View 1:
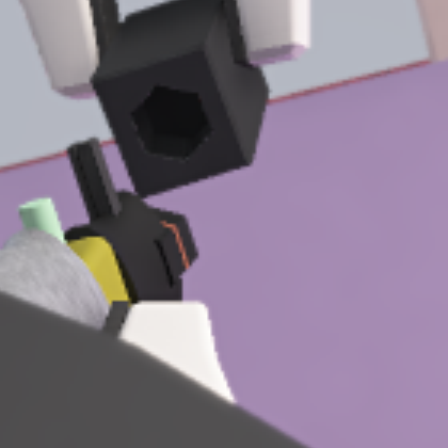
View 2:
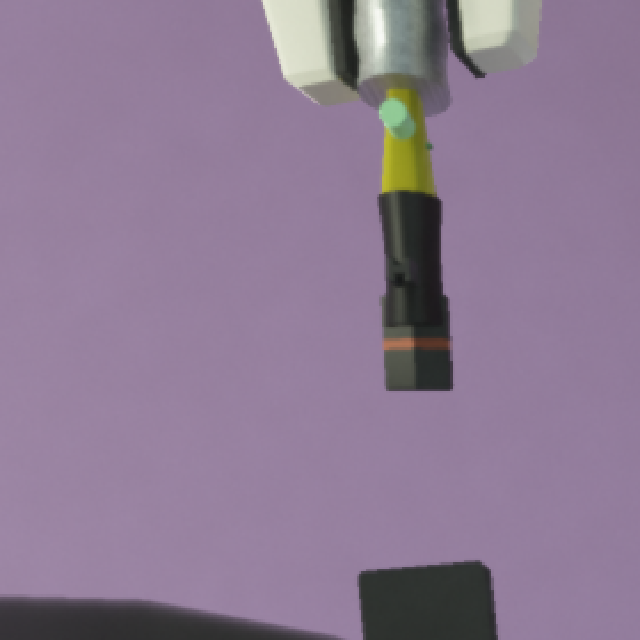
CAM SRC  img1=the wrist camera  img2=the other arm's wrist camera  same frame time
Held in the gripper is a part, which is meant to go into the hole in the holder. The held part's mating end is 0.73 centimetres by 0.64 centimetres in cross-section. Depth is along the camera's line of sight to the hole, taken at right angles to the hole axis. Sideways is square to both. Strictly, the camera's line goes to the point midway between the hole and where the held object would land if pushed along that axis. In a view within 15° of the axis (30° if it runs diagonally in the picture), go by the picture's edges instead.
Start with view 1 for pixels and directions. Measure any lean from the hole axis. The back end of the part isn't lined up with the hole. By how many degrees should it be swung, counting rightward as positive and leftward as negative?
+9°

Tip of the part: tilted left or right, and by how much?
Right by 9°

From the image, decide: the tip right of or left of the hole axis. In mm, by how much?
right, 2.6 mm

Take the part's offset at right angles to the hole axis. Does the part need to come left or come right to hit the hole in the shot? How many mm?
Left, 2.6 mm

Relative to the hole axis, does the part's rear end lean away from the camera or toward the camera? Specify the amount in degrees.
toward, 5 degrees

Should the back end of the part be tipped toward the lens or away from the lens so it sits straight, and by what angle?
Away from the lens, 5°

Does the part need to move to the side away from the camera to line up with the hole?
No

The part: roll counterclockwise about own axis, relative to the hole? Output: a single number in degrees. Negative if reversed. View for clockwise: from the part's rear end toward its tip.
-1
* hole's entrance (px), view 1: [171, 123]
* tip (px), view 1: [158, 243]
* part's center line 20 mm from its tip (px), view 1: [94, 310]
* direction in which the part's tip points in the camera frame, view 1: [0.16, -0.24, 0.96]
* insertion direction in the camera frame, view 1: [0.05, -0.37, 0.93]
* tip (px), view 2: [420, 390]
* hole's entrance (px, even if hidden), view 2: [427, 568]
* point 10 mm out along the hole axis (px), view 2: [417, 466]
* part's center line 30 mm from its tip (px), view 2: [404, 76]
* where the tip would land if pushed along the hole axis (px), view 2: [437, 570]
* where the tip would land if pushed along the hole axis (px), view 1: [183, 171]
